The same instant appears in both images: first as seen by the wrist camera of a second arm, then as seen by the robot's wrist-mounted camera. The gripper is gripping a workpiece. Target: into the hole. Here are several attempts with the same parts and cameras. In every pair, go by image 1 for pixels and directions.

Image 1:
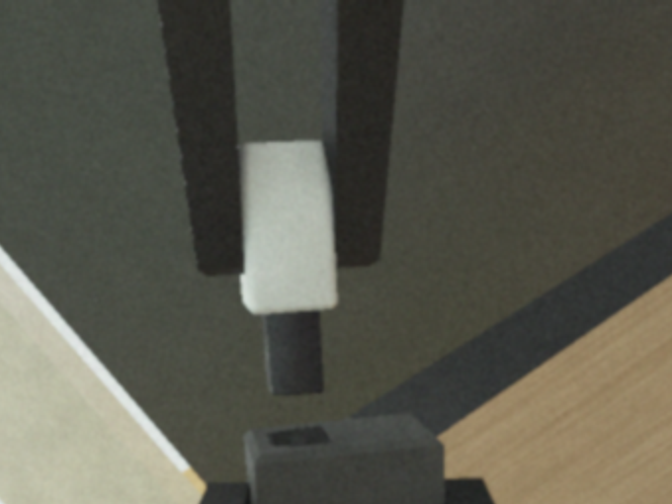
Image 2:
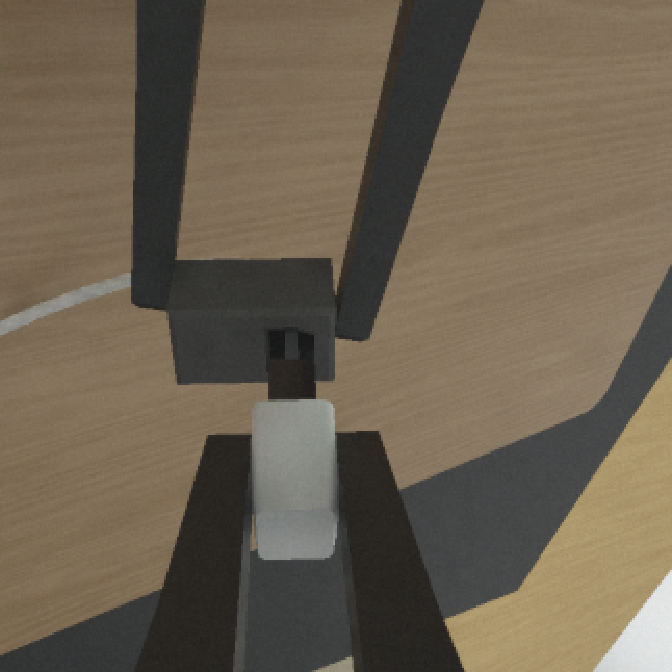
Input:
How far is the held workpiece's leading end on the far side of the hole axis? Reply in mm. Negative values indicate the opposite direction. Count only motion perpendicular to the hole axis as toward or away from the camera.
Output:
0.0
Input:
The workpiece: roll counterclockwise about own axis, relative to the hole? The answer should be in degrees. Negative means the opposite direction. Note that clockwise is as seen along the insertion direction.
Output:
0
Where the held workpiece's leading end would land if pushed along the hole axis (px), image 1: [298, 437]

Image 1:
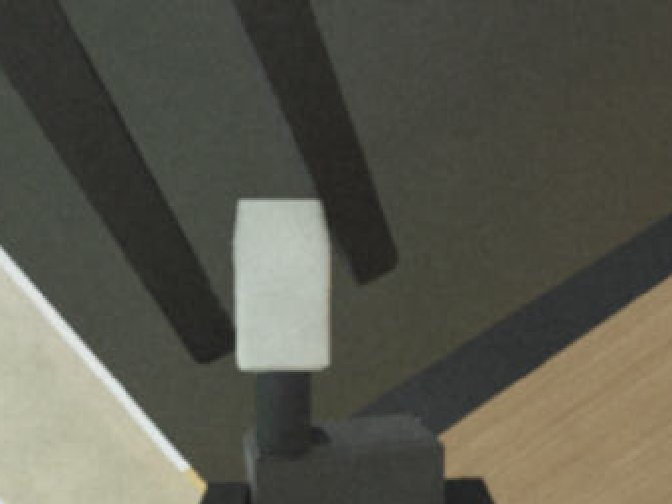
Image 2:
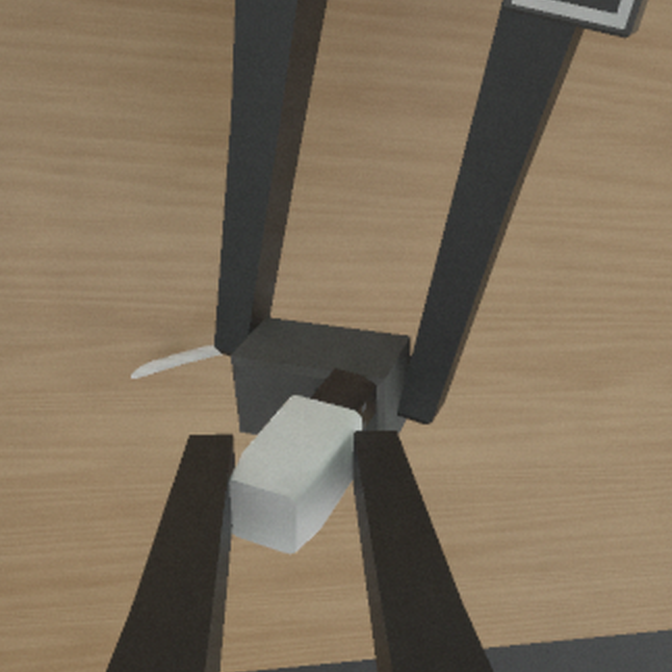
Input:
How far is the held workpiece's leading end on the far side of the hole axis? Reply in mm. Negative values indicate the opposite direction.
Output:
-5.3
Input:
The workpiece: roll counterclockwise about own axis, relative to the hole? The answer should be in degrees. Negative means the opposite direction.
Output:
-4
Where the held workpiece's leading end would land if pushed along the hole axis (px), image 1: [283, 448]

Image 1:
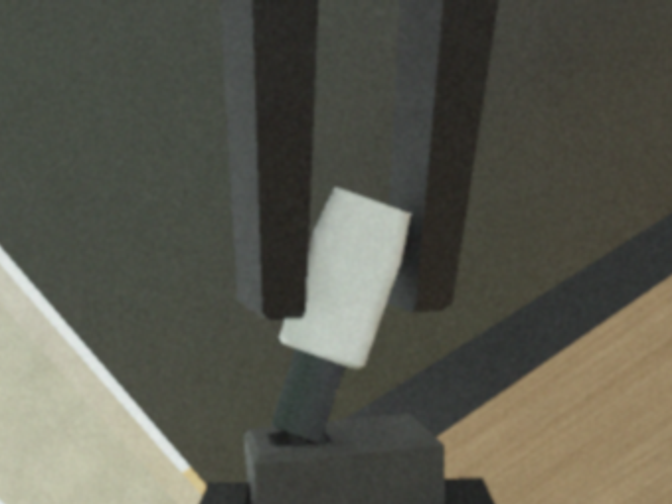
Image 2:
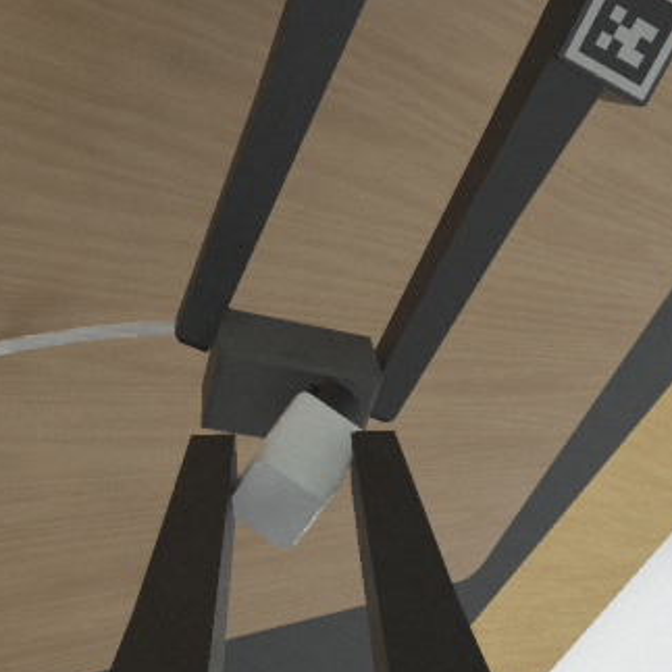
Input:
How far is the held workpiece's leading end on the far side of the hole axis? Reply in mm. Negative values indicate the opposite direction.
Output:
-2.3
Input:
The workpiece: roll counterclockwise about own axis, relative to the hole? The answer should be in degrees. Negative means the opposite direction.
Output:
-16
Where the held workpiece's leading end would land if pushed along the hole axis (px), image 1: [297, 441]

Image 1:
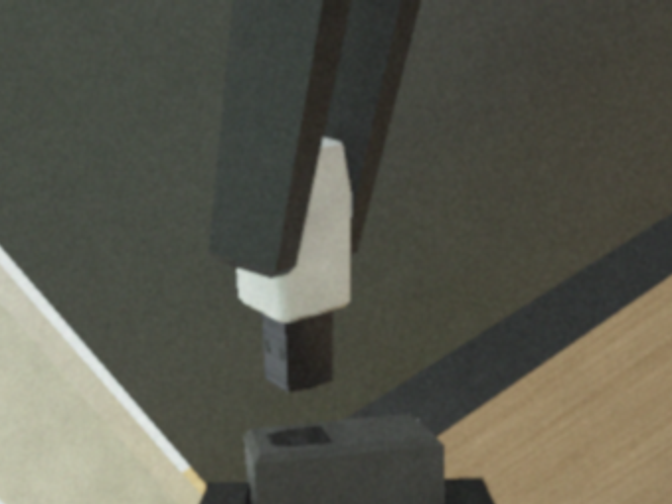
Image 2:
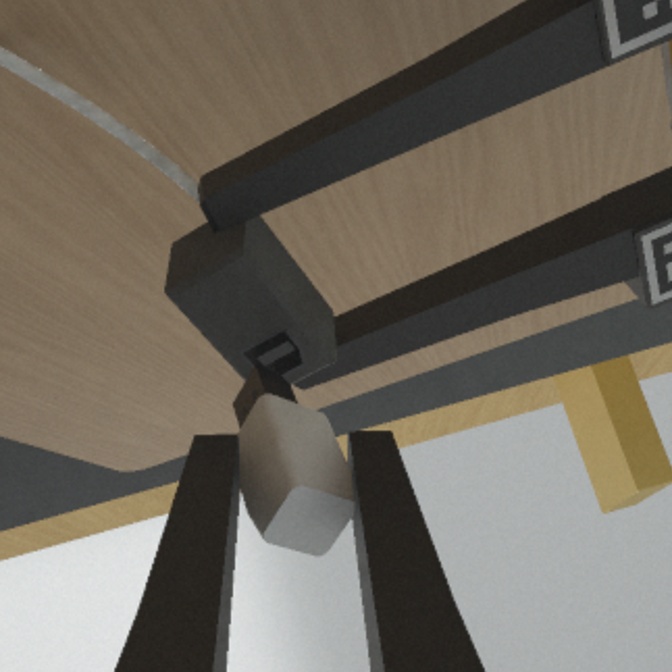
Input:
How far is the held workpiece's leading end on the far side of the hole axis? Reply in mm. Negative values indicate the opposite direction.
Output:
2.2
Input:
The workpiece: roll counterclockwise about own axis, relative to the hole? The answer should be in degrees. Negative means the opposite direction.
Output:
26
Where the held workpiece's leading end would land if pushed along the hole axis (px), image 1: [300, 432]
